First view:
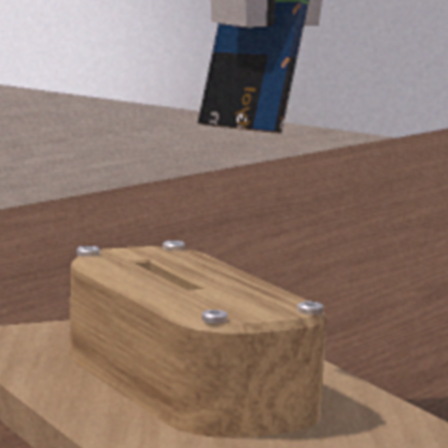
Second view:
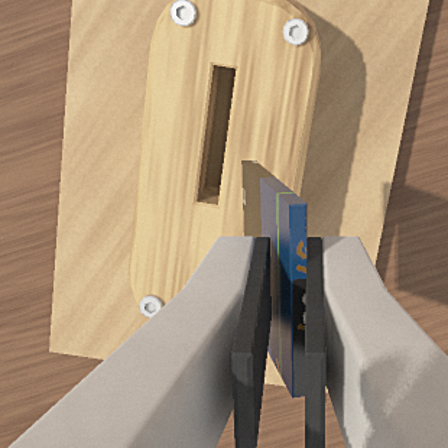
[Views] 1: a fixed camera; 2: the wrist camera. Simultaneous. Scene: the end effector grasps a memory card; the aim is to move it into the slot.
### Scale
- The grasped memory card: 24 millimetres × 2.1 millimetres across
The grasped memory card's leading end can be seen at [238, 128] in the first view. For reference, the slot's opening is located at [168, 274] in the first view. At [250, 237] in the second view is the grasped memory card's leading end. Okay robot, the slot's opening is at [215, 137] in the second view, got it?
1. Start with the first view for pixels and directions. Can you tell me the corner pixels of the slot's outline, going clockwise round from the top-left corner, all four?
[132, 261], [150, 259], [208, 288], [189, 289]
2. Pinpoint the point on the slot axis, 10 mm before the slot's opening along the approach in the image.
[170, 225]
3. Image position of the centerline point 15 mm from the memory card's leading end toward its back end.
[253, 53]
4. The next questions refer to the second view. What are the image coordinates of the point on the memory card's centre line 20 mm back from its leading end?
[278, 274]
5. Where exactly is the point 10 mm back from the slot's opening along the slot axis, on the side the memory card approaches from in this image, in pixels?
[209, 149]
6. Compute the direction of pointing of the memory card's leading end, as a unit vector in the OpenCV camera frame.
[-0.25, -0.26, 0.93]
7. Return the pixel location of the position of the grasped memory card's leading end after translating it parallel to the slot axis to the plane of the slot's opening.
[261, 186]
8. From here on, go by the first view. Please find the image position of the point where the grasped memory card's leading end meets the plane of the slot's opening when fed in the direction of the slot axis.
[230, 279]
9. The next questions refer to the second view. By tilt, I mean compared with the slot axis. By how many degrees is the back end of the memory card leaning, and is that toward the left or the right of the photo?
15°, toward the right.
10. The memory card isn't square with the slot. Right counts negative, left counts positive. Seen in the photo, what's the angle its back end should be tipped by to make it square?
15°
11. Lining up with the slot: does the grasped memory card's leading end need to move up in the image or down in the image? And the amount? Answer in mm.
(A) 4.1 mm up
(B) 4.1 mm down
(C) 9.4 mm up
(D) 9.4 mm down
C
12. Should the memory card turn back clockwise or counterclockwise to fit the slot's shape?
clockwise
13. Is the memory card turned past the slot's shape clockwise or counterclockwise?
counterclockwise
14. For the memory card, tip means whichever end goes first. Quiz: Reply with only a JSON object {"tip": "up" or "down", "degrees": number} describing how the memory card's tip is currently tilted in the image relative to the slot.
{"tip": "down", "degrees": 4}
